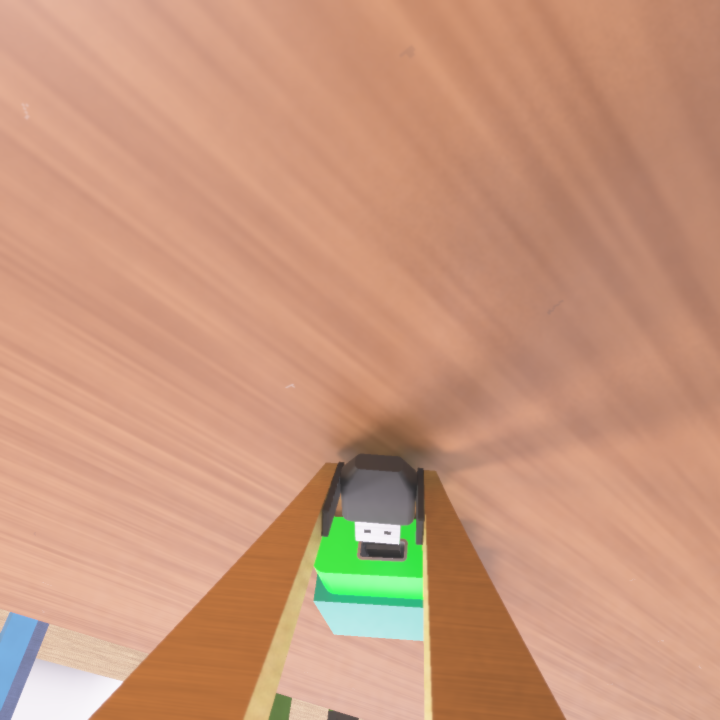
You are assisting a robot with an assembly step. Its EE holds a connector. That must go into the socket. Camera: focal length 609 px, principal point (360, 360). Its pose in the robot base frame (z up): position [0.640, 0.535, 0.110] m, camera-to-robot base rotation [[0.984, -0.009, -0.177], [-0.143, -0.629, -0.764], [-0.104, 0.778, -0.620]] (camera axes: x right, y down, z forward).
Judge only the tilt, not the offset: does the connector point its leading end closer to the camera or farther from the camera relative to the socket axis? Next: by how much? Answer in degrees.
closer, 4°

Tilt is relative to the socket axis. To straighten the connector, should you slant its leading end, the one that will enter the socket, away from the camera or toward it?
away

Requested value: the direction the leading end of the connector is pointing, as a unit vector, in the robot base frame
[-0.12, -0.99, 0.11]

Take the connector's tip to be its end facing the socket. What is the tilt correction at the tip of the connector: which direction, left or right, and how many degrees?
Right, 9°

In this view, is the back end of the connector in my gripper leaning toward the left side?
No
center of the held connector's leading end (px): (378, 535)
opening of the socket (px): (382, 549)
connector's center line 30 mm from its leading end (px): (378, 471)
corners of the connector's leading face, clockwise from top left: (356, 526), (400, 529), (399, 544), (355, 541)
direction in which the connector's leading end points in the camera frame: [0.01, 0.71, 0.70]
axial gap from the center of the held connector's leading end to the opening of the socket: 10 mm
